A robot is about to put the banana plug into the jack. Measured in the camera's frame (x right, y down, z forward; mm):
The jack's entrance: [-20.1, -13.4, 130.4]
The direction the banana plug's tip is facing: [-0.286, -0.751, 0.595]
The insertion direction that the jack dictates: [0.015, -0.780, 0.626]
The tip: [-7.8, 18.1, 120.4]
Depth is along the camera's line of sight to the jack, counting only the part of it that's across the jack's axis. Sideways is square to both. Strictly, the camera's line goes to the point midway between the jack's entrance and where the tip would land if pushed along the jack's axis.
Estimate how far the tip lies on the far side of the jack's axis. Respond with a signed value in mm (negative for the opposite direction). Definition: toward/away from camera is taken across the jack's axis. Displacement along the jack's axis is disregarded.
9.9
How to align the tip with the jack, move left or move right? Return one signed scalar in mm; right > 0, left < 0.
-14.4
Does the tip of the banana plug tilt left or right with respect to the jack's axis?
Left
